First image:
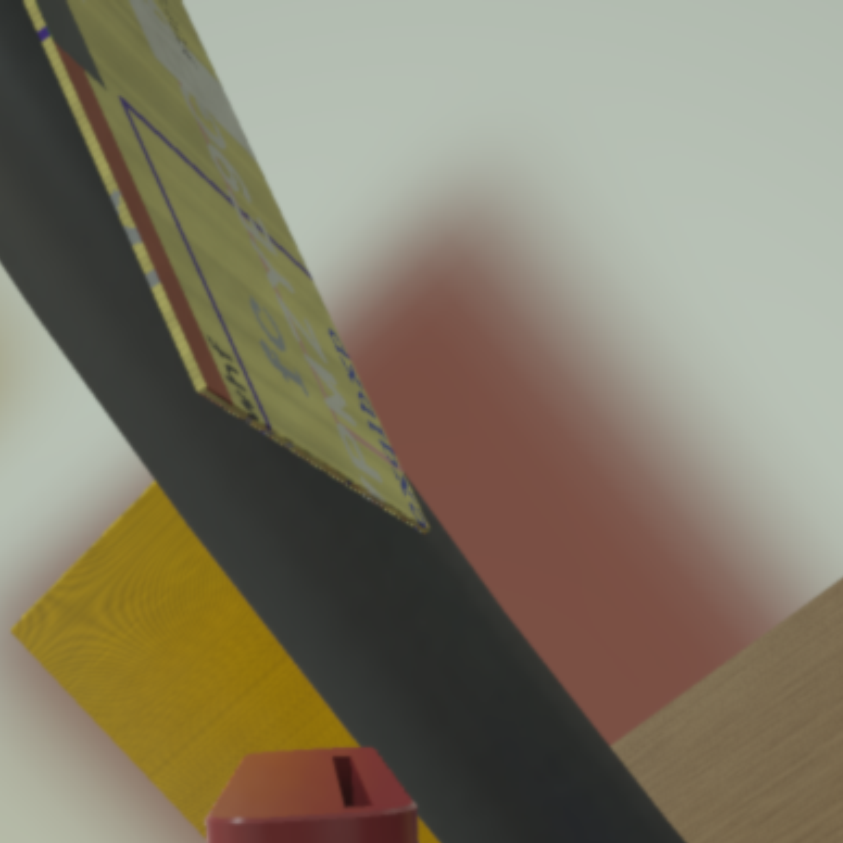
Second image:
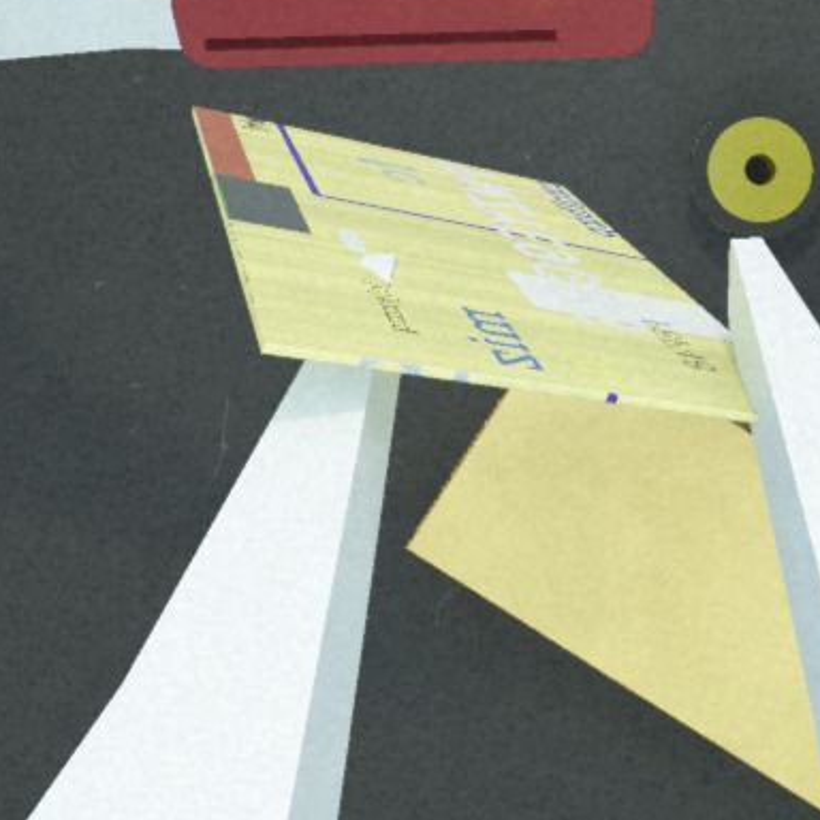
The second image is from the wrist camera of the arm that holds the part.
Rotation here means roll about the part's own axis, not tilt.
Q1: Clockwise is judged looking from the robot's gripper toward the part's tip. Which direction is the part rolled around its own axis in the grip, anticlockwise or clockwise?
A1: clockwise
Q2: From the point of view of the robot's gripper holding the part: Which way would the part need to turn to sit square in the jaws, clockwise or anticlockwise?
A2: anticlockwise
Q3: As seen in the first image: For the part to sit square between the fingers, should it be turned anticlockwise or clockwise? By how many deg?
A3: clockwise, 19°
